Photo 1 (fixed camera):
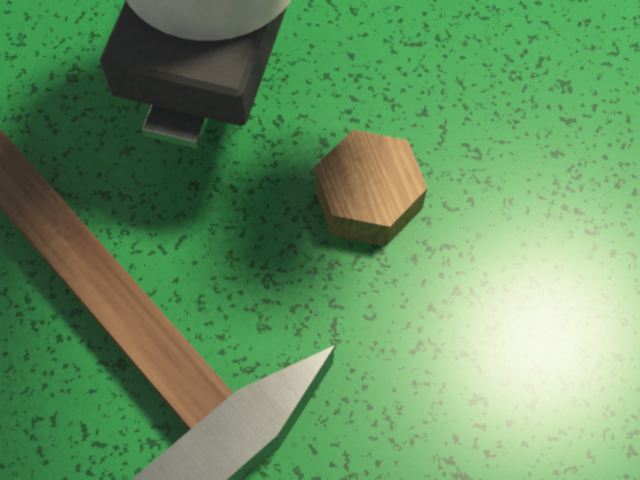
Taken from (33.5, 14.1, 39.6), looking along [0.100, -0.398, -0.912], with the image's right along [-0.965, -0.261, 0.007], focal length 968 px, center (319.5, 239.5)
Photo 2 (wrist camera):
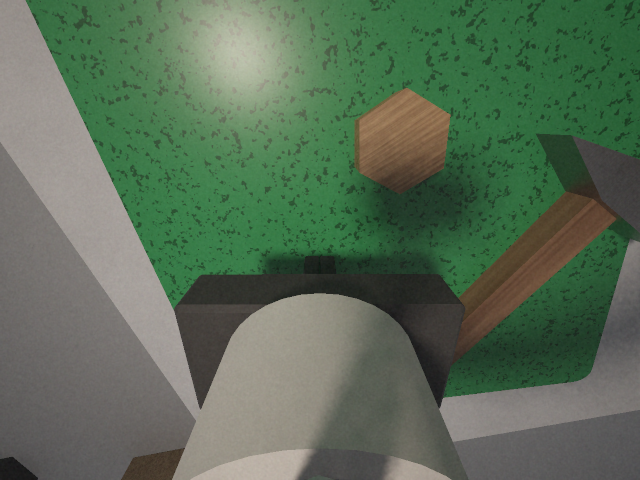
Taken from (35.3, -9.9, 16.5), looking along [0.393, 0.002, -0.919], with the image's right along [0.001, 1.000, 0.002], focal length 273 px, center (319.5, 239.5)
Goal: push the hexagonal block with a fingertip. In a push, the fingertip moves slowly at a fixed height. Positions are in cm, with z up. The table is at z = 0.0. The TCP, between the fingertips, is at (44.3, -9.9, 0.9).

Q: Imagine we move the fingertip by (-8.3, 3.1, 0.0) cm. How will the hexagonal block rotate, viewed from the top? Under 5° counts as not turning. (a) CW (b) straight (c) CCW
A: a
